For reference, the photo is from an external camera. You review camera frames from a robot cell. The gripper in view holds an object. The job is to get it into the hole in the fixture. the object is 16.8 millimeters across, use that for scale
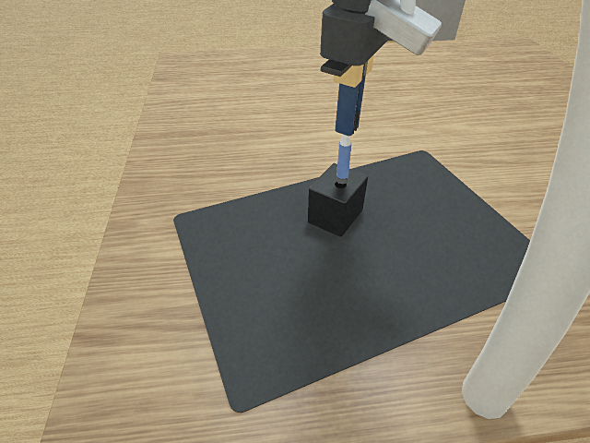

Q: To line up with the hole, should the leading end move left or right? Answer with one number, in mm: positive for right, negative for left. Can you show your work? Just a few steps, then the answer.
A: Leading end at (342, 180), hole at (340, 184)
Gap along the axis ≈ 7.4 mm
Pushed straight in, it lands at (341, 185)
Its miss has a component of 0.9 px right
Scale that way ≈ 0.7 px/mm
Offset = 0.9 / 0.7 = 1.3 mm
Answer: -1.3
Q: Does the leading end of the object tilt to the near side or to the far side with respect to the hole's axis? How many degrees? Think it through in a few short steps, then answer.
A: If it were straight, the object would be seen about 52° from end-on
It's seen about 56° from end-on
Its rear end leans 56 - 52 = 4° to the far side, so its leading end points to the near side
Answer: Near side, 4 degrees
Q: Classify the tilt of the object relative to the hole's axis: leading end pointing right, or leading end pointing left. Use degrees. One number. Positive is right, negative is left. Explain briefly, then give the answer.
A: Leading end at (342, 180)
50 mm back along its center line: (344, 149)
If it were straight, that would be at (345, 151)
The difference has a component of 0.6 px left
At about 0.76 px/mm, that's 0.6 / 0.76 = 0.8 mm
Its rear end leans asin(0.8 / 50) = 1° that way, so its leading end points right
Answer: 1
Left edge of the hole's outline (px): (334, 183)
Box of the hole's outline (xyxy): [334, 180, 346, 188]
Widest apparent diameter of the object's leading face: 10 px
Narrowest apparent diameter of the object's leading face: 6 px
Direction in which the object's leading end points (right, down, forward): [0.00, 0.77, 0.64]
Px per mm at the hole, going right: 0.7
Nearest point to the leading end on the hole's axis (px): (341, 180)
